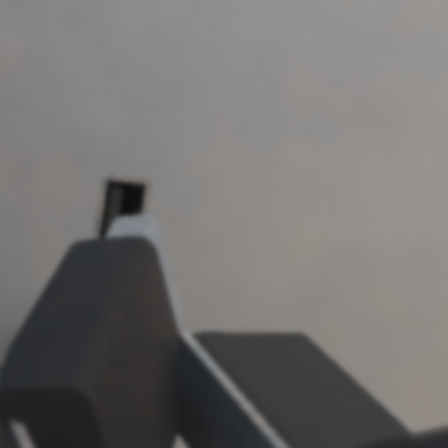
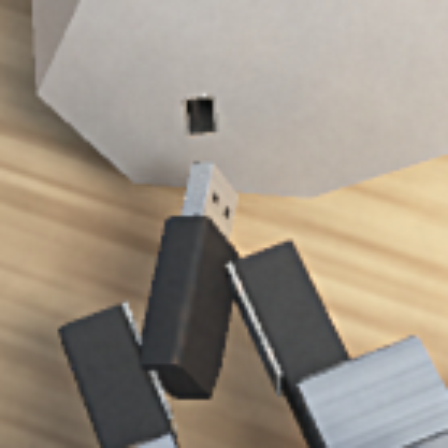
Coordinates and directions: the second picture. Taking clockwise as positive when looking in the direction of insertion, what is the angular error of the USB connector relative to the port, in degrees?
-21°
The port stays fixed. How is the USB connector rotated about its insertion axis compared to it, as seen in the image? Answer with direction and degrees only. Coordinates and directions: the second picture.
counterclockwise 21 degrees
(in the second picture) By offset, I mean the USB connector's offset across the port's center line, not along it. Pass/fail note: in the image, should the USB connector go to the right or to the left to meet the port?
To the left
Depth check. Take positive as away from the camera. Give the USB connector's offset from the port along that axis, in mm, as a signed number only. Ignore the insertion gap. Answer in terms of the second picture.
-2.2
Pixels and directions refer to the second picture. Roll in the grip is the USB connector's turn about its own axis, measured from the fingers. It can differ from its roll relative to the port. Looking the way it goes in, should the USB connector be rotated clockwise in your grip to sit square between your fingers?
Yes
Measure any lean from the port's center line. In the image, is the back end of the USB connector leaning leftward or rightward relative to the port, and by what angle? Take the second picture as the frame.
Leftward, 16°
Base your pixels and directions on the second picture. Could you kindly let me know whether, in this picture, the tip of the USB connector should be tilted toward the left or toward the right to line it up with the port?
The tip should be tilted toward the left.
